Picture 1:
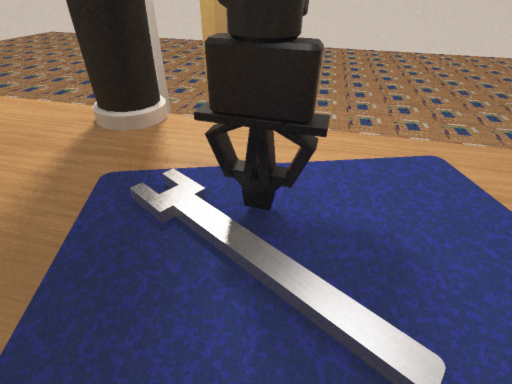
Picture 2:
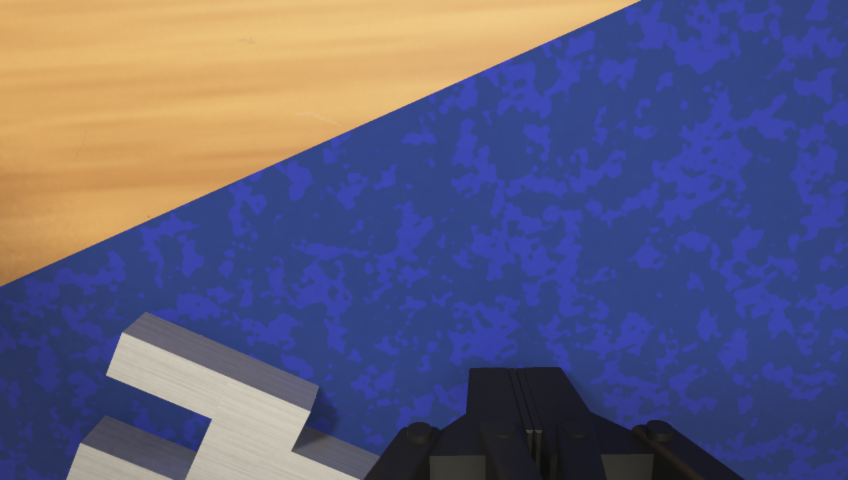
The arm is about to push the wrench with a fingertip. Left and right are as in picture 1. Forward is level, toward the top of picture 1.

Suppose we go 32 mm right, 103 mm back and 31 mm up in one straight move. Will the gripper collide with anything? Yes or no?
No
